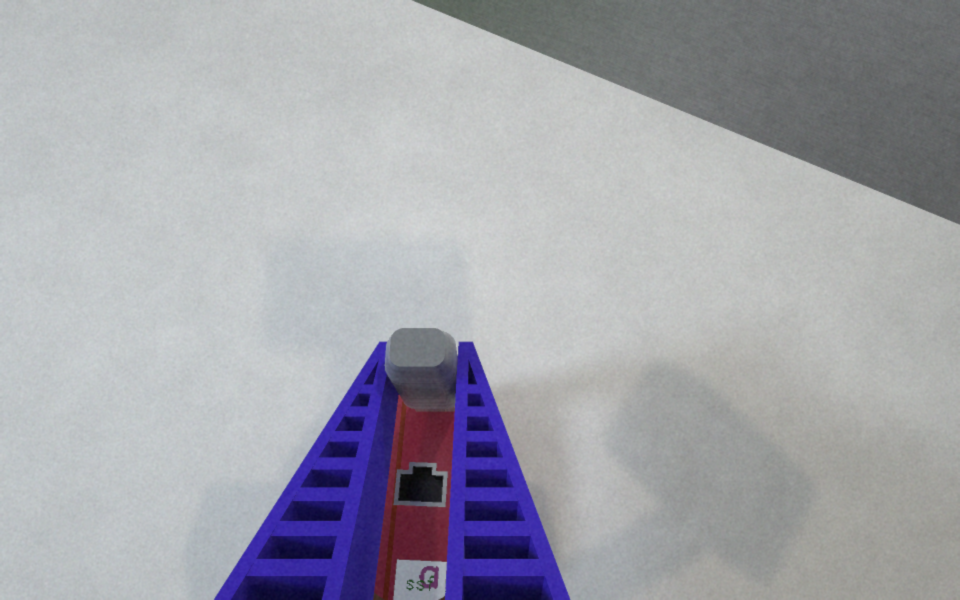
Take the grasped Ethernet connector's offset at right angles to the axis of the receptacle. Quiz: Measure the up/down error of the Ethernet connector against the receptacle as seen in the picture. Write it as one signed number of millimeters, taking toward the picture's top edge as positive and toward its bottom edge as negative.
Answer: +24 mm
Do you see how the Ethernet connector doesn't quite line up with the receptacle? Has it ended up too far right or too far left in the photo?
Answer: It's ended up too far right.
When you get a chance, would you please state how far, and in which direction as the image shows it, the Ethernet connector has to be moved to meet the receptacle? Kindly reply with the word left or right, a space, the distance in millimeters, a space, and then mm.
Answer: left 4 mm
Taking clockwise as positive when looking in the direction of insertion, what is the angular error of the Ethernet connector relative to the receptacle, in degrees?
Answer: -2°
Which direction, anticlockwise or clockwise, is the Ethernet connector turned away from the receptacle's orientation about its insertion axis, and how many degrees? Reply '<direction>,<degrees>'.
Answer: anticlockwise,2
